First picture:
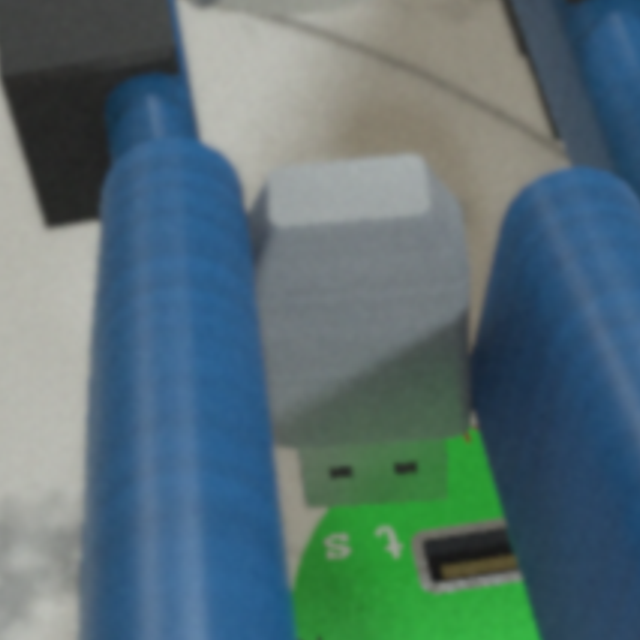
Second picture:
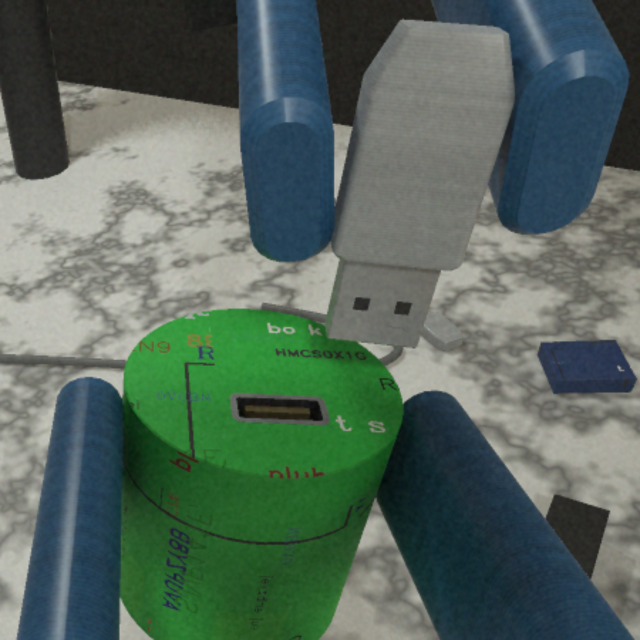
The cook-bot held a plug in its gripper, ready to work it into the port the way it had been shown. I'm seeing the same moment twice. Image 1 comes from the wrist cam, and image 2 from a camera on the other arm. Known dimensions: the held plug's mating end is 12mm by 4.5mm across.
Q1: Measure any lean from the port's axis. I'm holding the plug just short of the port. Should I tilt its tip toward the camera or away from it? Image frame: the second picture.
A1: Away from the camera.

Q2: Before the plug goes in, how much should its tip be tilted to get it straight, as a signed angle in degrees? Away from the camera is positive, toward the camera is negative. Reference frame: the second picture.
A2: +5°

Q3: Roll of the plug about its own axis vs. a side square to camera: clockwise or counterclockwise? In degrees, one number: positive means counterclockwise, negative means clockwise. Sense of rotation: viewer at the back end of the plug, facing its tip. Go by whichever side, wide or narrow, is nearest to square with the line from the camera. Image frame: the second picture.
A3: 13

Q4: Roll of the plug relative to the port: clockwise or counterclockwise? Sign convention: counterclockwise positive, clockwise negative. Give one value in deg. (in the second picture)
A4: -7
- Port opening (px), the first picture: [493, 551]
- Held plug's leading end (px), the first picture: [374, 483]
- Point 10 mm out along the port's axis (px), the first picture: [493, 486]
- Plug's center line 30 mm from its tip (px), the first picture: [354, 263]
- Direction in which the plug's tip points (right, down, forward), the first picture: [0.17, 0.65, 0.75]
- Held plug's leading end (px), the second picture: [369, 336]
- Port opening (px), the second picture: [279, 409]
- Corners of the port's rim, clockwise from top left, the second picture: [235, 397], [318, 400], [323, 421], [238, 417]
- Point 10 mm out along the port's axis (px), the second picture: [291, 353]
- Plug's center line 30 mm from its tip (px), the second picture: [432, 105]
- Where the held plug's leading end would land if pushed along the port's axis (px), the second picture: [347, 411]
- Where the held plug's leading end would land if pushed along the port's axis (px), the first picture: [382, 569]

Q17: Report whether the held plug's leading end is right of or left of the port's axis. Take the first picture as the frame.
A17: Left

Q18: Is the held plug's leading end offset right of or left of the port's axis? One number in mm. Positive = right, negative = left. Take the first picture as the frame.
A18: -10.0
